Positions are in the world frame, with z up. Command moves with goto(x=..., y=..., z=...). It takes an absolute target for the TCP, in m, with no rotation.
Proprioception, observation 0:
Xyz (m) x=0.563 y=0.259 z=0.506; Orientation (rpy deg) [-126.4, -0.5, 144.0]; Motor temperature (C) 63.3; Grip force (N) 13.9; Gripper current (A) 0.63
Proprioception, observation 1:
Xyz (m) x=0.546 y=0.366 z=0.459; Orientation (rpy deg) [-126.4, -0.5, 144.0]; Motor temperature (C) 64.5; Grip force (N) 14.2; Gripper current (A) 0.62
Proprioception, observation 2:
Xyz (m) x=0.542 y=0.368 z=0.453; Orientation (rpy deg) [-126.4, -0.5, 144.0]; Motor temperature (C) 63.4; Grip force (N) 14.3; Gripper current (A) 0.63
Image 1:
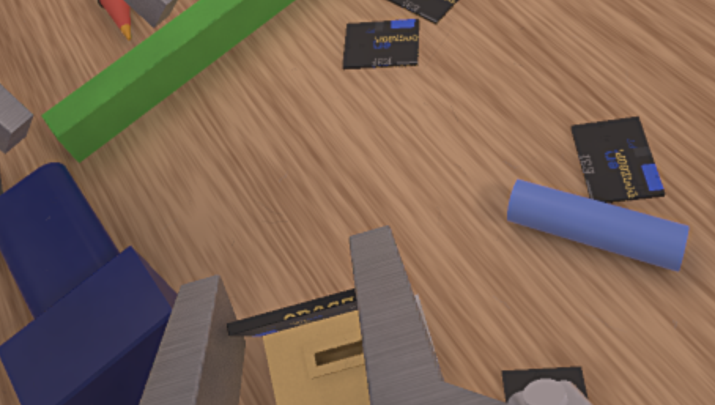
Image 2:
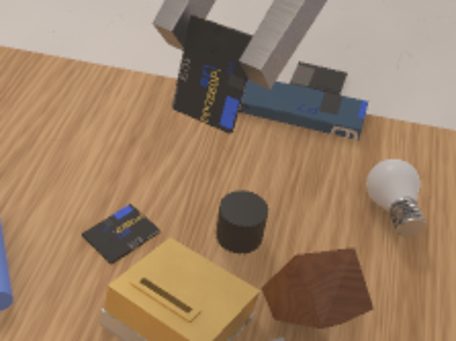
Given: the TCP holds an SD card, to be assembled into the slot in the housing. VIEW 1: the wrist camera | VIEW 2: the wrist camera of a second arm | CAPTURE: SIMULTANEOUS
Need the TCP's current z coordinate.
0.453 m

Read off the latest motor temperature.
63.4 C
